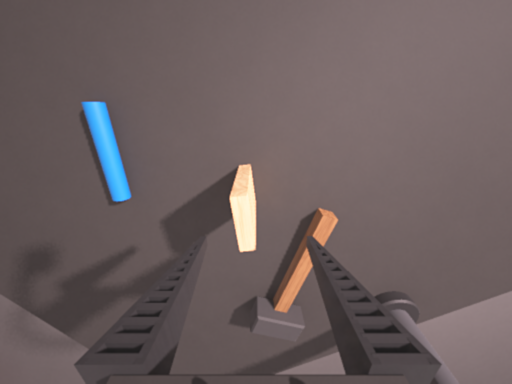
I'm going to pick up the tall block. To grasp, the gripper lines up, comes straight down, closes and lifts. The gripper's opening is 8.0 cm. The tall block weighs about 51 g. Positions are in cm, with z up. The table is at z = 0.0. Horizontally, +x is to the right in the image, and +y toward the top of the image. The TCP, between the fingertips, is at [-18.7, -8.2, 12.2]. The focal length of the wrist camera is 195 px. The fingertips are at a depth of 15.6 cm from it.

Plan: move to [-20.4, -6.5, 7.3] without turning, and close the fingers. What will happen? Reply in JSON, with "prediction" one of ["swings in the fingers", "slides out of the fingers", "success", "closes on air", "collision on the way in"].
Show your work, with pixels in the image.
Open fingertips: [199, 196] and [279, 196]
Their height above the table: 7.3 cm
Way in: clear.
The fingers overlap it by 2.9 cm from their tips.
Width at the pads: 1.6 cm
Once gripped, the pads press on it head-on.
Weight: about 51 g
Center of mass: [246, 200], 1.6 cm horizontally from the middle of where it's gripped
The pads can hold that.
Answer: {"prediction": "success"}

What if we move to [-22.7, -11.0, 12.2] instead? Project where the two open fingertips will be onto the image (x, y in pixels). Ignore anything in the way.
[163, 268] and [256, 268]

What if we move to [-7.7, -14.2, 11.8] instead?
[330, 290] and [415, 290]
